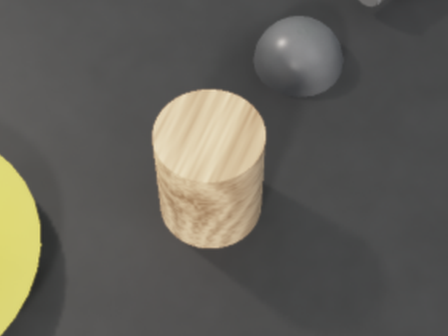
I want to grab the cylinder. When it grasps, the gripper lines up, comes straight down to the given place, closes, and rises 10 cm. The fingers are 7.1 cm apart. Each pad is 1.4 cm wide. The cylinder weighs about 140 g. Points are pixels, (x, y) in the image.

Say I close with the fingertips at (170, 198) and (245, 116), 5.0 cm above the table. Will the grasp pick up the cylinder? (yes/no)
yes
